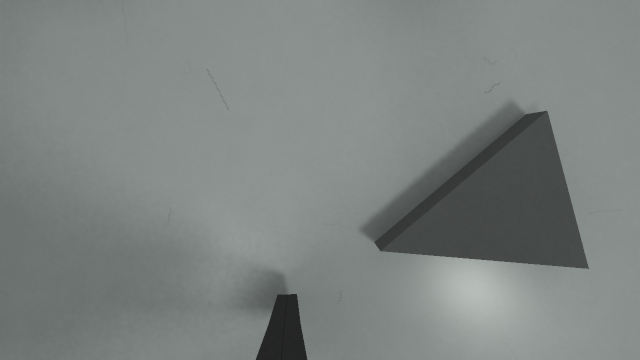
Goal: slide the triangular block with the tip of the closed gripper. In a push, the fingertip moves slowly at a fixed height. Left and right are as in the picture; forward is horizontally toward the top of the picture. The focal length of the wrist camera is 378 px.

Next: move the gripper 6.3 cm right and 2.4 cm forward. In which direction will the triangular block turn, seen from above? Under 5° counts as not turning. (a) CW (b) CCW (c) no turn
a

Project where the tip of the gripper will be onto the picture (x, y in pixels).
(453, 242)
